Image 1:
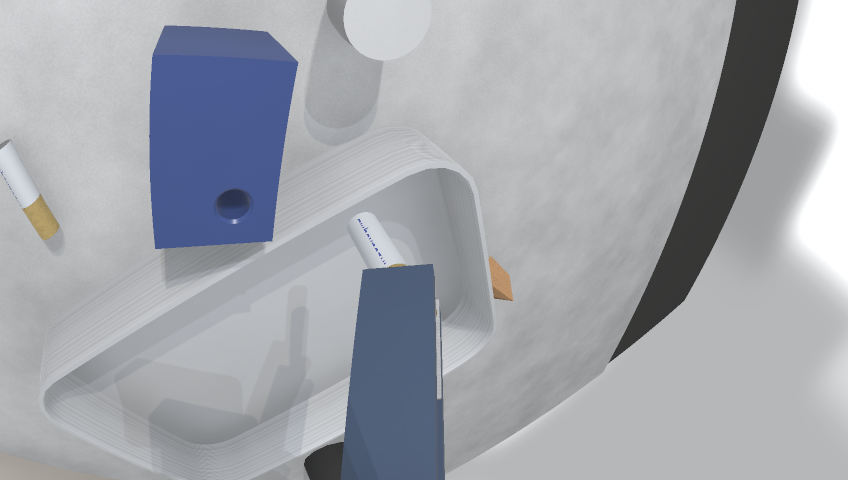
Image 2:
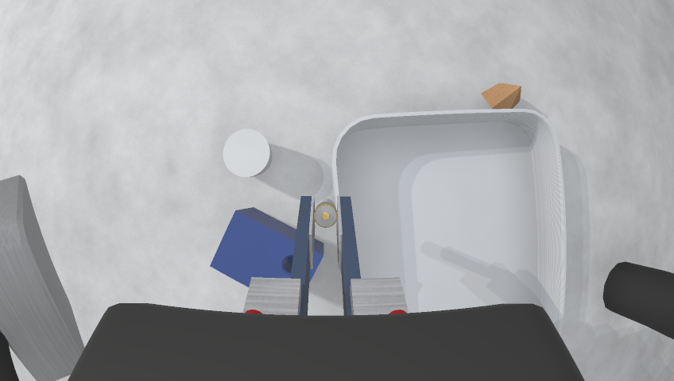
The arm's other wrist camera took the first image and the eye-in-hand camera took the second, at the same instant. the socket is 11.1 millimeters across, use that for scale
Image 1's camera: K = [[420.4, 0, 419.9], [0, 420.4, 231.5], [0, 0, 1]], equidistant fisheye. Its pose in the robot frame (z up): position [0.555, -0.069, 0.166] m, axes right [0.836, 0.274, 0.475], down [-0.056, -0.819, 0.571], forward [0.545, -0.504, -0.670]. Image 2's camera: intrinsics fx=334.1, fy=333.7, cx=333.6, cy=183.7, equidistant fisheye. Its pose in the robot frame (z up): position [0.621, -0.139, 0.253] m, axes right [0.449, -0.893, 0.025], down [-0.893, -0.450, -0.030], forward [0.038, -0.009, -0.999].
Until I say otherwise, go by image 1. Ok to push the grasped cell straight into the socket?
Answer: Not yet. Swing the grasped cell's rear end 2.3 deg right, pivoting on its leading end. Shift the grasped cell 35.0 mm left and 21.8 mm towards the camera. Then slide it straight in.
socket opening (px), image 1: (233, 206)
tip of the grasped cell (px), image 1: (362, 224)
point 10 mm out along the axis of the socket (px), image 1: (238, 224)
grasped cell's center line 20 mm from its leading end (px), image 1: (384, 263)
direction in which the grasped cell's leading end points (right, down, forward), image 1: [-0.44, -0.58, 0.68]
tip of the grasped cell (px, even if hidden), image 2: (326, 207)
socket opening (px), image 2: (292, 265)
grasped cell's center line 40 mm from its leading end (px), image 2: (325, 215)
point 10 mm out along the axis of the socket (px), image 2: (290, 268)
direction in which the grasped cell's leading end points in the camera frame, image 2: [-0.02, -0.01, 1.00]
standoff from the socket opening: 10.0 mm
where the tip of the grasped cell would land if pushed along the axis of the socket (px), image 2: (326, 207)
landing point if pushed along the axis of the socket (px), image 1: (351, 208)

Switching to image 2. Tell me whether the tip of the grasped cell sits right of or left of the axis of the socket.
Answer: right

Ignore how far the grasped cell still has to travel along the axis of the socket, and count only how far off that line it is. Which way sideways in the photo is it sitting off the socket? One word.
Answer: right
